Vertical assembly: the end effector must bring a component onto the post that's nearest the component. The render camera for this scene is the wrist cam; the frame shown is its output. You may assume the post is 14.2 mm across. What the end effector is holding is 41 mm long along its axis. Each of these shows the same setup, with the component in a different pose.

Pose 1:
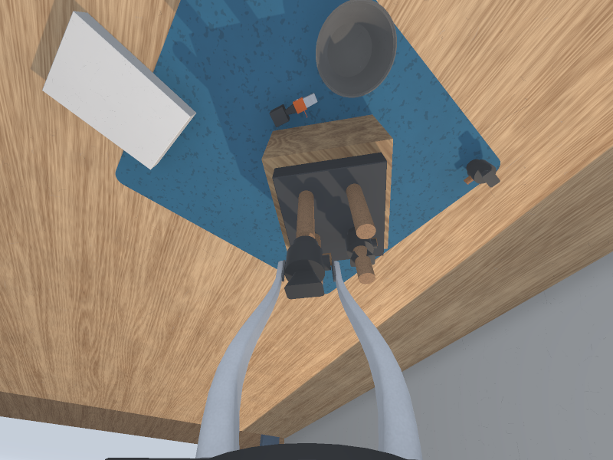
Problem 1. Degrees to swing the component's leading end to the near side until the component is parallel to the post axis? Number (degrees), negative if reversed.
0
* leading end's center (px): (305, 245)
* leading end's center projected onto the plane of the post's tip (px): (305, 239)

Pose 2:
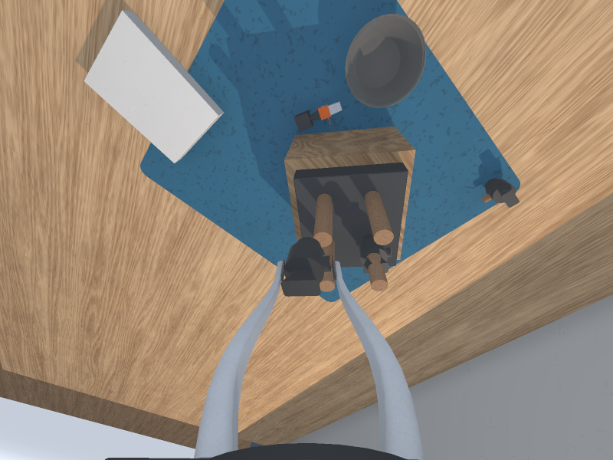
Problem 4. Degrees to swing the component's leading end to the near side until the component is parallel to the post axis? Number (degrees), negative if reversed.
3
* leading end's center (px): (308, 247)
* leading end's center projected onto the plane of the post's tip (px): (309, 239)

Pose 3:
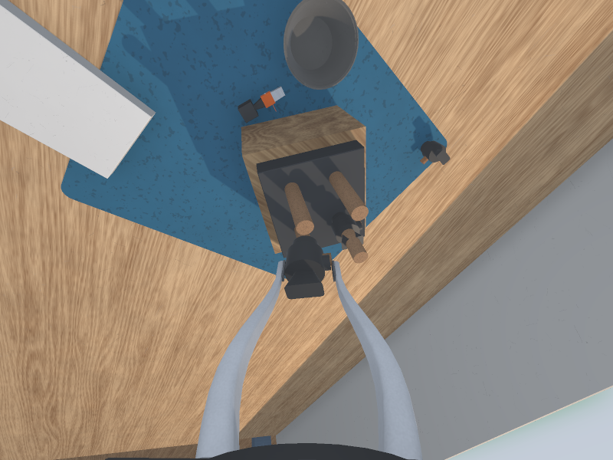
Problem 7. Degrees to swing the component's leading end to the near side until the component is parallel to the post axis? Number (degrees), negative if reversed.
4
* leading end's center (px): (305, 245)
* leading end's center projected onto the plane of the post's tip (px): (300, 230)

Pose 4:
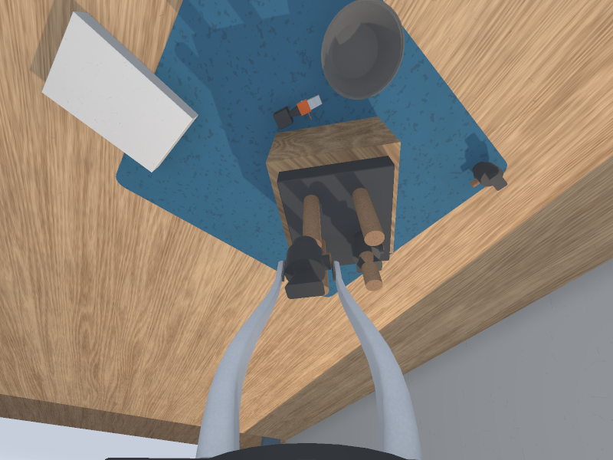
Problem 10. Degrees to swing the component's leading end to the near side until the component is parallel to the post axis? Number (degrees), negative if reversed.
1
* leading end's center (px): (304, 245)
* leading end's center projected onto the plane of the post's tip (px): (304, 245)

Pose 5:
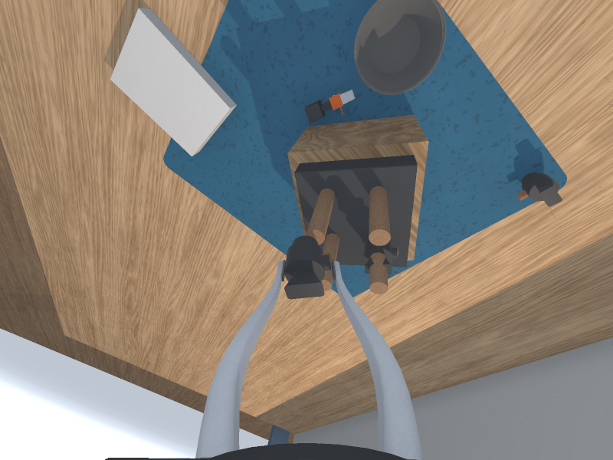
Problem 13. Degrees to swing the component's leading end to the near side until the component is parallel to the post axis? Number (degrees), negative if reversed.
3
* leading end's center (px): (305, 245)
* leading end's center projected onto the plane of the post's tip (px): (306, 241)

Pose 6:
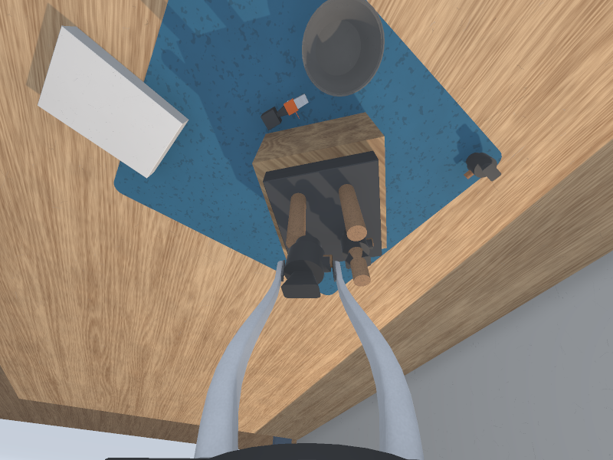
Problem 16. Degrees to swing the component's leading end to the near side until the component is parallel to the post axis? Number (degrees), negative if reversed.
-2
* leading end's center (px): (308, 245)
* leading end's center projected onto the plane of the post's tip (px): (308, 242)

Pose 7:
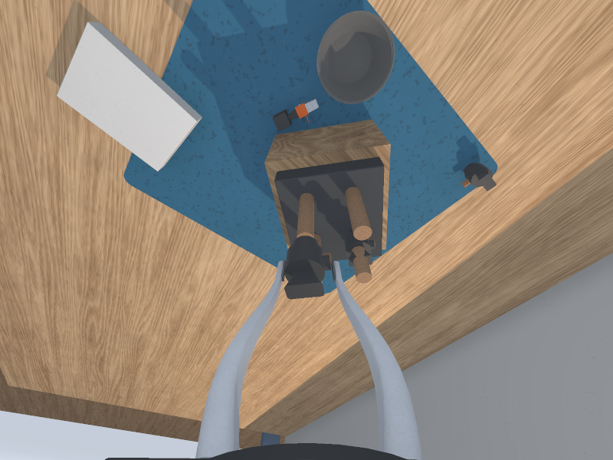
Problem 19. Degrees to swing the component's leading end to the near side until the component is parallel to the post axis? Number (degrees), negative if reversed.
0
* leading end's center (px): (305, 245)
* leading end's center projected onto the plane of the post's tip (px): (305, 232)

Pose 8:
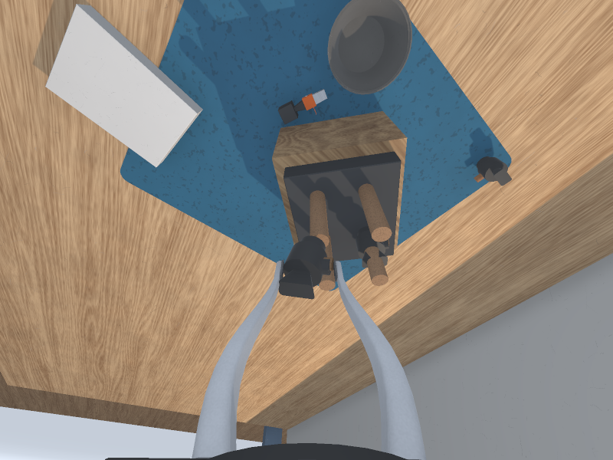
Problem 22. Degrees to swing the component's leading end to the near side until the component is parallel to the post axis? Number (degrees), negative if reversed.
1
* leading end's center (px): (312, 245)
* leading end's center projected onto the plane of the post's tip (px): (312, 241)
